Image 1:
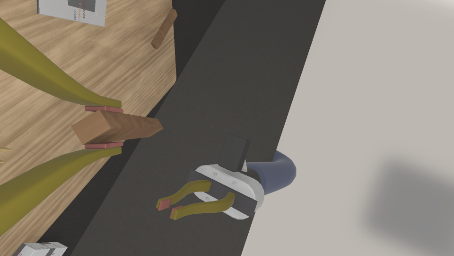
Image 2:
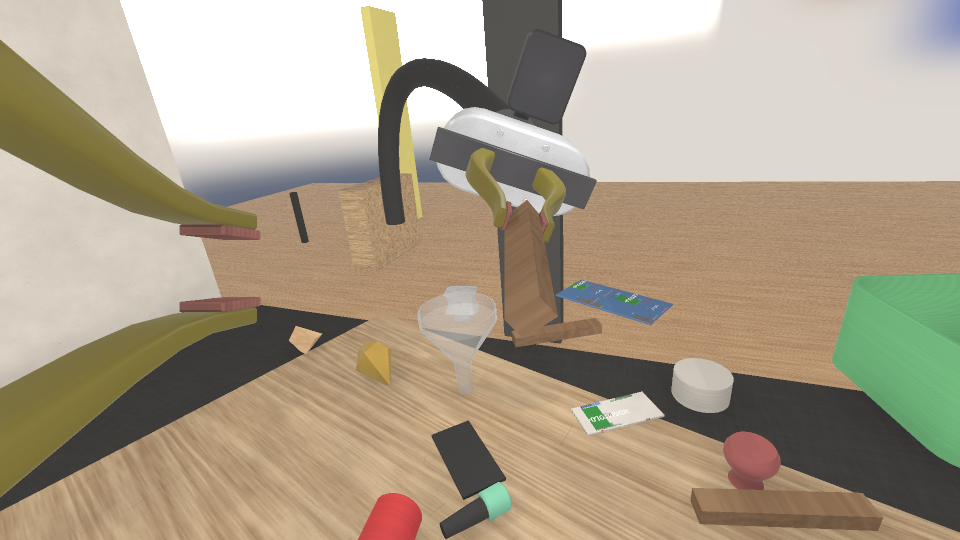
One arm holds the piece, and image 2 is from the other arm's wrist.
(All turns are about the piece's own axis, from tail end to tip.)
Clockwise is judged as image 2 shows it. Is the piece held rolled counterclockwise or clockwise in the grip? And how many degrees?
clockwise, 31.4 degrees
